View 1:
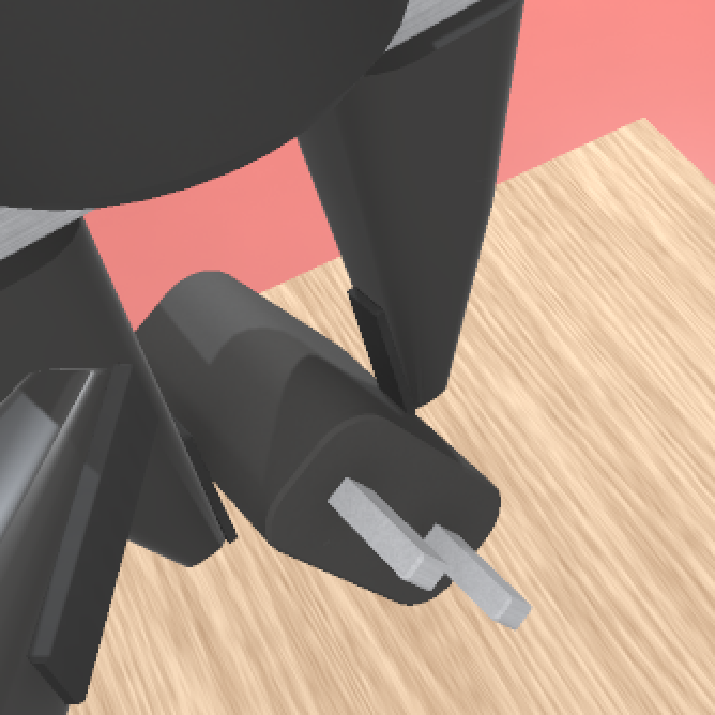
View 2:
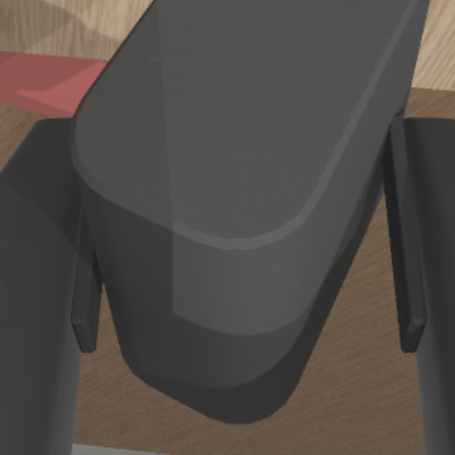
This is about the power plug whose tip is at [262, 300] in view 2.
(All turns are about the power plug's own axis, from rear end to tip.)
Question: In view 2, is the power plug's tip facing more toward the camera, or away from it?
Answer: away
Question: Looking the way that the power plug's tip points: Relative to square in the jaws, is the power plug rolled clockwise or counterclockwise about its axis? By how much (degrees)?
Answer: 26.5° clockwise
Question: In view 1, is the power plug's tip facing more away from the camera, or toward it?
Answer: toward
